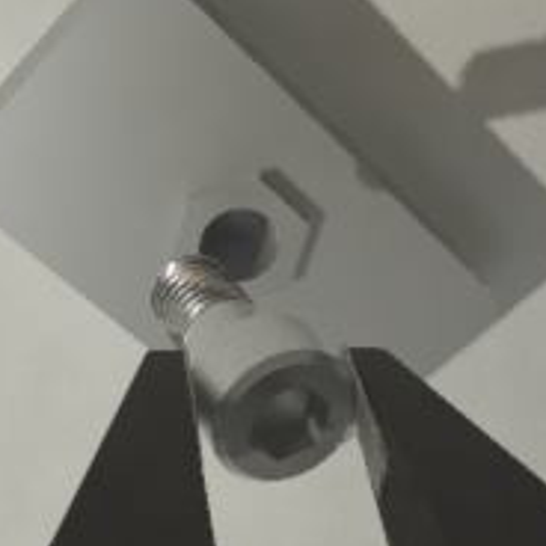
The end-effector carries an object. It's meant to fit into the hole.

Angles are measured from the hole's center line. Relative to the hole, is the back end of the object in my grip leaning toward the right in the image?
Yes
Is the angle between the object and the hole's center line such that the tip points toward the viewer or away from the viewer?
toward
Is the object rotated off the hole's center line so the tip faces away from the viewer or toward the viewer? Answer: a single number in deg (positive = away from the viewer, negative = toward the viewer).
-4.5
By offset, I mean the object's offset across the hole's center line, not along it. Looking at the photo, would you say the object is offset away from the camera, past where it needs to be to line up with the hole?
No
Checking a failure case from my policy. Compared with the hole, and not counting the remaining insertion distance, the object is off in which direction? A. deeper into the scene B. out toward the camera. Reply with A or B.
B
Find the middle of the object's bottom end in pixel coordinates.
[188, 290]
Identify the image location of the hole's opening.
[239, 245]
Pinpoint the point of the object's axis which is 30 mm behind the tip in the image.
[271, 399]
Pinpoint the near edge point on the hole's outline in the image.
[231, 209]
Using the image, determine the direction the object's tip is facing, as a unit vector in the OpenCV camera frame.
[-0.27, -0.51, 0.82]
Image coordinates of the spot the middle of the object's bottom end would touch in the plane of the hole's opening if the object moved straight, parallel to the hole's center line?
[176, 212]
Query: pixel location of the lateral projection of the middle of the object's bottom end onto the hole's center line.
[260, 327]
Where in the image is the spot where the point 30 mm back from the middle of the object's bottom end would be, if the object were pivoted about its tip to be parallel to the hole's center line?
[205, 402]
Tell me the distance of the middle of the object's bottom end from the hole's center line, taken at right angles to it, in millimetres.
12.4 mm
